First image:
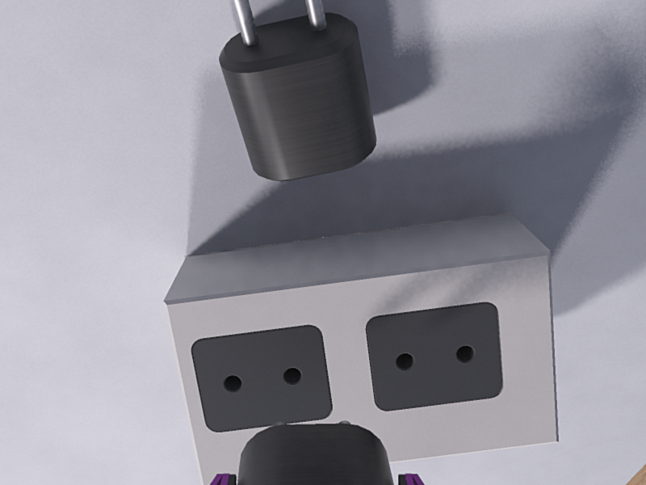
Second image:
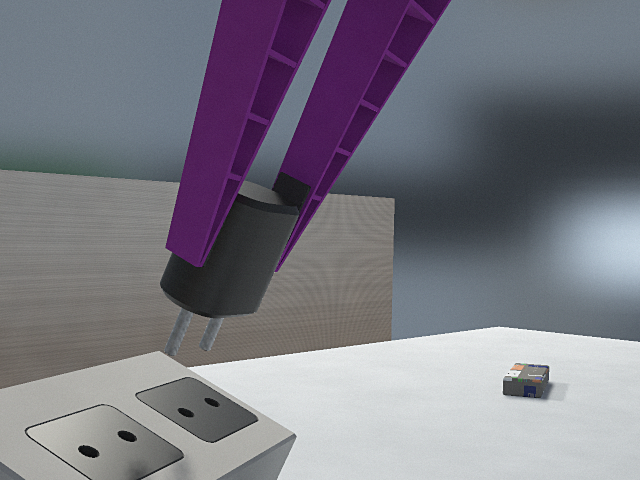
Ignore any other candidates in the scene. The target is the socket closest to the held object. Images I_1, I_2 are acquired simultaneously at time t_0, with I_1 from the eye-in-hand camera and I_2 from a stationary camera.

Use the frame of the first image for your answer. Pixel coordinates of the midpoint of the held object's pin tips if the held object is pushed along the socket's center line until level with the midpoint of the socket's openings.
[311, 392]
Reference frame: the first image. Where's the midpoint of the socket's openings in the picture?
[262, 379]
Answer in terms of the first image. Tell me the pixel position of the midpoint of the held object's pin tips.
[311, 426]
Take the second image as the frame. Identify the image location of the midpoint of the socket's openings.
[199, 407]
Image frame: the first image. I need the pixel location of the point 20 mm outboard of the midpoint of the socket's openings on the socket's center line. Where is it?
[258, 411]
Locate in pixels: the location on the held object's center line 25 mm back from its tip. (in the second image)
[215, 284]
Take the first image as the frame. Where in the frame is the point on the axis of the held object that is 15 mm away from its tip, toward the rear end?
[313, 455]
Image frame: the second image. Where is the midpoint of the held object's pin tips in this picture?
[187, 350]
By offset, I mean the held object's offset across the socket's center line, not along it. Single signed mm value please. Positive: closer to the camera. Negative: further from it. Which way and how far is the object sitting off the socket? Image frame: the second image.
11
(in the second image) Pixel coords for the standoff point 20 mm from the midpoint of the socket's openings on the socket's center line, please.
[221, 357]
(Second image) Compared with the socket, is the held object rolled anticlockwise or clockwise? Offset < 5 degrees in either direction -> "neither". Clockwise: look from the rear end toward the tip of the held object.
Clockwise
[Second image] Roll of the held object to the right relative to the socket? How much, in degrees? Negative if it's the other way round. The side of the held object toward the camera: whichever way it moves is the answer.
-8
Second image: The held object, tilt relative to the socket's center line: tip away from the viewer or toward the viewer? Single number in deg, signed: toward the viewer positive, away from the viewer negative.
-1
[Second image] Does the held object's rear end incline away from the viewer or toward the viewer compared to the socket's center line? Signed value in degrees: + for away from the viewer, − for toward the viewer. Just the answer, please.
-1
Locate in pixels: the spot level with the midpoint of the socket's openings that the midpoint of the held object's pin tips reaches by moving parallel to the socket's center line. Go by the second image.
[163, 406]
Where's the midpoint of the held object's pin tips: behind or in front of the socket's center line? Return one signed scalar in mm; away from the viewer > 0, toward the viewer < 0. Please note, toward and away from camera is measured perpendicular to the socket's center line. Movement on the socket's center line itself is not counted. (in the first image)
4
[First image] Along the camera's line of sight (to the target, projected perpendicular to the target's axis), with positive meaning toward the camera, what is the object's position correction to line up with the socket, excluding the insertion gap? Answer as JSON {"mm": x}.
{"mm": 4}
